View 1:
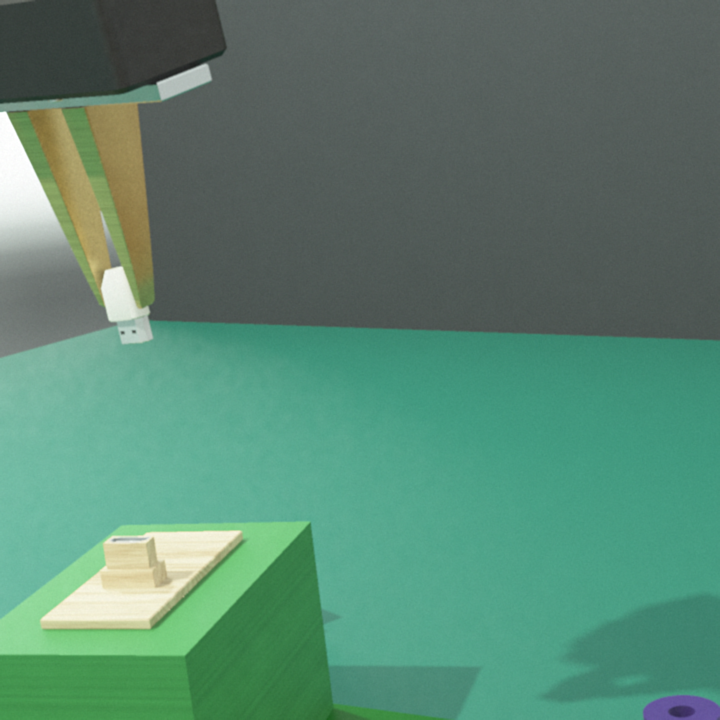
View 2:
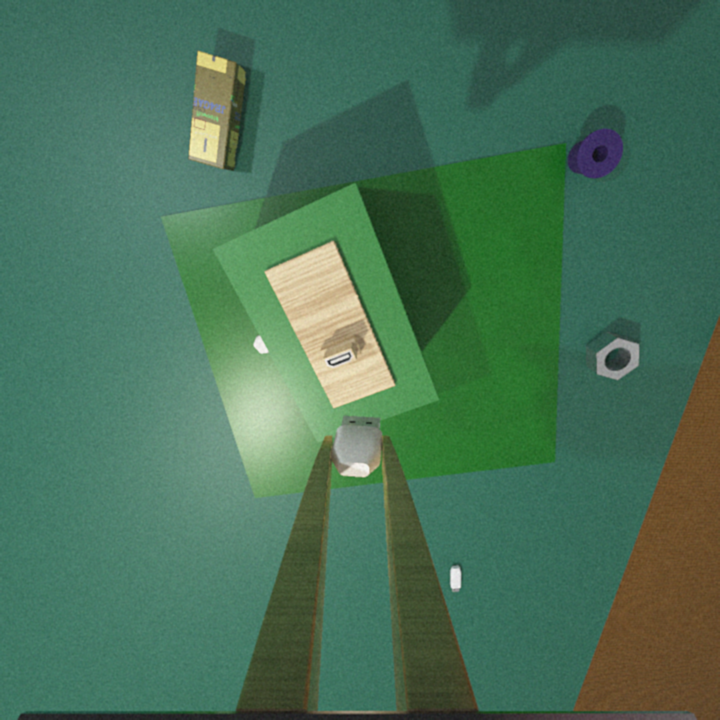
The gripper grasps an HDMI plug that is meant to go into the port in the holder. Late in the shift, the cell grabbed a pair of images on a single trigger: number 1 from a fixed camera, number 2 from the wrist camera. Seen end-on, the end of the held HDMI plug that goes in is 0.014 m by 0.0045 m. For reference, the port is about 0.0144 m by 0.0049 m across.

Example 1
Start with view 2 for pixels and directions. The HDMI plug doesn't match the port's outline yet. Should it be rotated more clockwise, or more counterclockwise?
It should be rotated more counterclockwise.

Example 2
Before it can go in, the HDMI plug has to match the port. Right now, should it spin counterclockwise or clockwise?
counterclockwise

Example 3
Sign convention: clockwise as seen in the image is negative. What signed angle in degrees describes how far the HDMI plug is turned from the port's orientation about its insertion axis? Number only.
-23

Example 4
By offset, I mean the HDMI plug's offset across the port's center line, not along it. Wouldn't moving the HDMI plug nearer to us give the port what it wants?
No

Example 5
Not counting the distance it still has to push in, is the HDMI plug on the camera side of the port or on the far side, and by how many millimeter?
On the camera side, 7 mm.

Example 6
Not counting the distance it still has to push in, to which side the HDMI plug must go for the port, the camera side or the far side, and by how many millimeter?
To the far side, 7 mm.

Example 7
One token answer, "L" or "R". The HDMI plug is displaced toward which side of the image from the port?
R

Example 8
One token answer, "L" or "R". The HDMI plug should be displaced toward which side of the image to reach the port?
L

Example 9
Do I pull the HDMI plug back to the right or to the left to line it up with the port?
left

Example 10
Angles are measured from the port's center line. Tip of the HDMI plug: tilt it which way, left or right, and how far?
5° to the left

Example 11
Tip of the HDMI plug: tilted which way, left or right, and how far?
5° to the right

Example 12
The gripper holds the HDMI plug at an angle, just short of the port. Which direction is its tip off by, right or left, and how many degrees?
Right, 5 degrees

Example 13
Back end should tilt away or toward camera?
toward

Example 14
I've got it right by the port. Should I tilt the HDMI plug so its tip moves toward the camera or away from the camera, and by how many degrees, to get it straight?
Tip away from the camera, 3°
